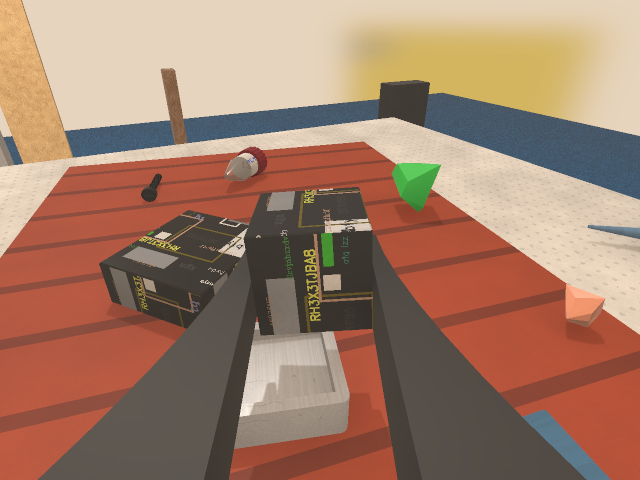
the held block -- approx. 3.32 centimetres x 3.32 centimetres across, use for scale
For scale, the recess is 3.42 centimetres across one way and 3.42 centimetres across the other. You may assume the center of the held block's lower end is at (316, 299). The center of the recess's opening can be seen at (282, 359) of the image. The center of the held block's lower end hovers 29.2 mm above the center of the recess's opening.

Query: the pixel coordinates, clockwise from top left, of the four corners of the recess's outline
(237, 331), (320, 322), (335, 391), (233, 405)

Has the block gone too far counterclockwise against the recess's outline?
No

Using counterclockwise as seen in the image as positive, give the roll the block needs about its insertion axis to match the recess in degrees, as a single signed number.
8.4

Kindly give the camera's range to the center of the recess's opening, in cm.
15.0 cm

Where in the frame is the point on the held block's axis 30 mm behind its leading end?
(309, 217)

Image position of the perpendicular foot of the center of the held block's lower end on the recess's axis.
(278, 297)

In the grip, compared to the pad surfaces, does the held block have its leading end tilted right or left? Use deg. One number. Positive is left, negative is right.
-4.5

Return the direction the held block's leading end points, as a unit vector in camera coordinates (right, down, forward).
[0.07, 0.90, 0.44]

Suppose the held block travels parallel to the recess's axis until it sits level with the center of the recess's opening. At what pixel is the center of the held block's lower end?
(316, 361)

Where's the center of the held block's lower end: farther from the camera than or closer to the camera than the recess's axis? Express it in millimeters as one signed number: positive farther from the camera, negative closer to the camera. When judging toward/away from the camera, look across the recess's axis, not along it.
-2

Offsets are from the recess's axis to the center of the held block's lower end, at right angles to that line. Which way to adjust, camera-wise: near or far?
Far.

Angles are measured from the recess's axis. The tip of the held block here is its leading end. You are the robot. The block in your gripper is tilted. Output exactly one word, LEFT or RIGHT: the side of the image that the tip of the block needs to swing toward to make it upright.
LEFT

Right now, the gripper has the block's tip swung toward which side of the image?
Right

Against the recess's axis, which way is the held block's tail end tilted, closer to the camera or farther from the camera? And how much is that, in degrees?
Farther, 4.0 deg

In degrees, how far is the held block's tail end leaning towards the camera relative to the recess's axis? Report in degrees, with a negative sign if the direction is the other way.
-4.0

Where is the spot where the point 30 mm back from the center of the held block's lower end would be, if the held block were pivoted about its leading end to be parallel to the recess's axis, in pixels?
(316, 220)
